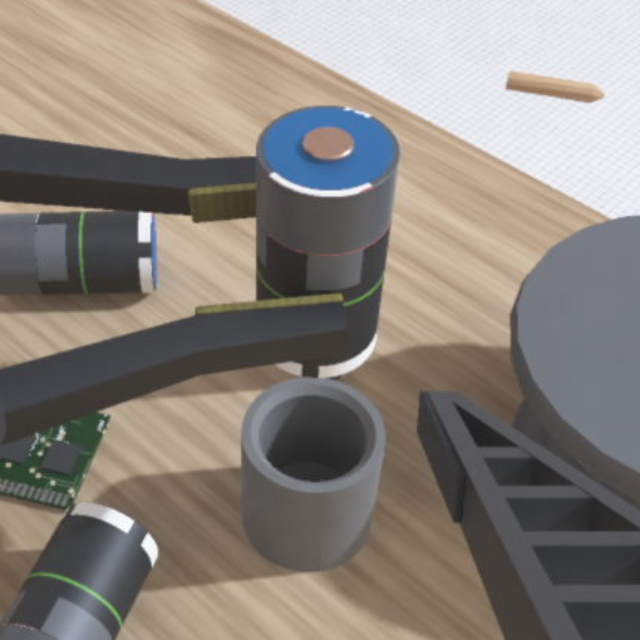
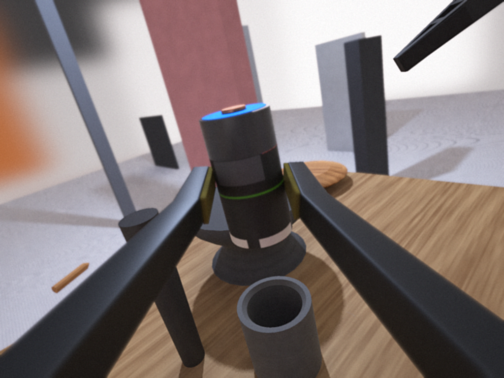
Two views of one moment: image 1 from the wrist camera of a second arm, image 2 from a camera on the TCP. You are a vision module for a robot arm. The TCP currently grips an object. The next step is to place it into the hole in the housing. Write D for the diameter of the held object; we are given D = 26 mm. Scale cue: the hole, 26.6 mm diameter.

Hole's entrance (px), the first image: (313, 432)
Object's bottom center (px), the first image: (315, 332)
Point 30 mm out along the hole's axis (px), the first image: (319, 351)
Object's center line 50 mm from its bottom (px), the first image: (328, 147)
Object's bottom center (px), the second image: (261, 231)
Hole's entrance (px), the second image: (273, 301)
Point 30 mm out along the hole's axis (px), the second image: (260, 247)
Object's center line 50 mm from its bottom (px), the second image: (233, 111)
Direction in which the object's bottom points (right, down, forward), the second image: [0.21, 0.91, 0.36]
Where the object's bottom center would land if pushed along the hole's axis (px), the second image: (278, 302)
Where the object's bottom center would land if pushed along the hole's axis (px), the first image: (307, 439)

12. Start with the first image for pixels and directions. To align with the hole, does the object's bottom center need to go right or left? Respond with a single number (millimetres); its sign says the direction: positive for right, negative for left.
1

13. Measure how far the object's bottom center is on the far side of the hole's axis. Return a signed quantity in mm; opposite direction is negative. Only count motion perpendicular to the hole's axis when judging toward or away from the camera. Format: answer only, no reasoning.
-2

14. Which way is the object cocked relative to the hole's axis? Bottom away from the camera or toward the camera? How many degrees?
0 degrees

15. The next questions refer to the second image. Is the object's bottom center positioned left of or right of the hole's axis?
Right
